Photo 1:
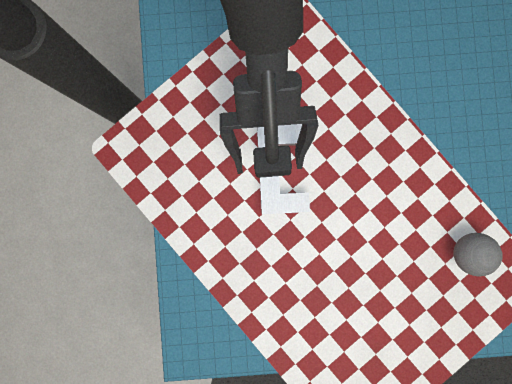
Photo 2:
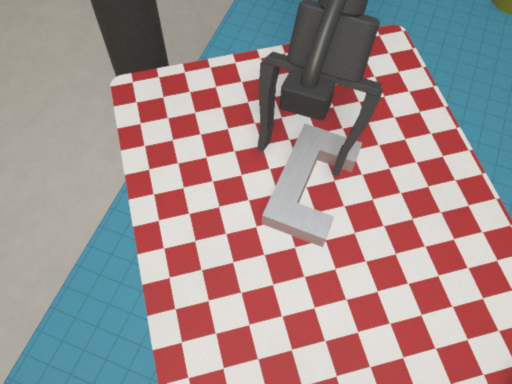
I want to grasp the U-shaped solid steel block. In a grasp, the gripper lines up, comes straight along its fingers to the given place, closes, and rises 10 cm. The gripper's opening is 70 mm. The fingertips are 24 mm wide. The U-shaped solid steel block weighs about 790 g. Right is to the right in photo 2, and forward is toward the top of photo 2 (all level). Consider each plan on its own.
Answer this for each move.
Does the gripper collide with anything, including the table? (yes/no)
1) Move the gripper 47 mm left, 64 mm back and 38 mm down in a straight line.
yes
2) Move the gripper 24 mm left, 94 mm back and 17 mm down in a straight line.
yes
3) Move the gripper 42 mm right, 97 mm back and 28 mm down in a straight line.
yes
